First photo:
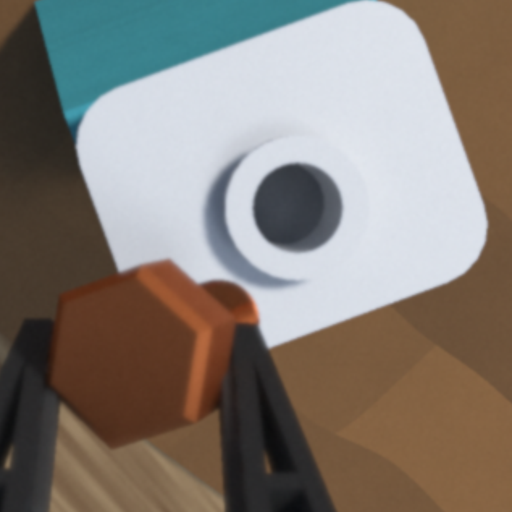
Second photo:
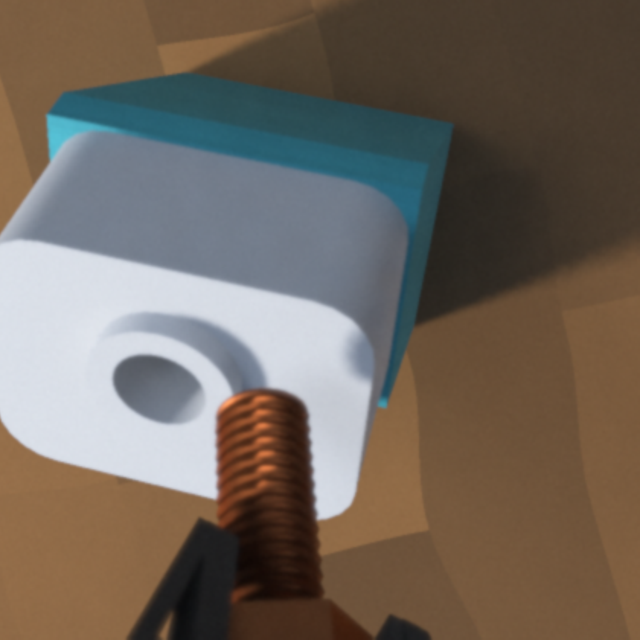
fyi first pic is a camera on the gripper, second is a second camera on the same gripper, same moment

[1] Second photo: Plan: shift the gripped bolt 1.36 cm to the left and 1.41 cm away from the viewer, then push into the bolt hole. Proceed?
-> Not yet. Swing the gripped bolt's rear end 19° to the left and 3° toward the viewer, pivoting on its tip. Then make that move, and push it straight in.
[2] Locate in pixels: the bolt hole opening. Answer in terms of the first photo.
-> (297, 207)
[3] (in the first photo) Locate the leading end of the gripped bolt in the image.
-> (221, 319)
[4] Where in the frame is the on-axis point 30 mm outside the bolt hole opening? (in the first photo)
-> (325, 217)
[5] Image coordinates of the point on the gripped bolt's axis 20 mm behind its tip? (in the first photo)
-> (178, 336)
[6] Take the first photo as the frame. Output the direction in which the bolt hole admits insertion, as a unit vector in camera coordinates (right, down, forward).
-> [-0.01, -0.02, 1.00]
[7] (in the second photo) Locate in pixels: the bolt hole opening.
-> (158, 390)
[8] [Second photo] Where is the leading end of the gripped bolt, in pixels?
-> (261, 413)
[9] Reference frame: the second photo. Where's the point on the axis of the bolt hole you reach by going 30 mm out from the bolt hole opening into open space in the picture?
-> (76, 572)
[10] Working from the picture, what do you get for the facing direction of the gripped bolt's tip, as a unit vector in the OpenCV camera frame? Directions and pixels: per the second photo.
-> [-0.07, -0.71, 0.70]
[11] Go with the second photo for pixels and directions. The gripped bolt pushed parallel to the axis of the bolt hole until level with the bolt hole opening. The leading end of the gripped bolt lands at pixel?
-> (279, 363)
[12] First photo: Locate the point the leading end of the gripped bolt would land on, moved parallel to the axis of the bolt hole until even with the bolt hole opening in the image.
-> (217, 312)
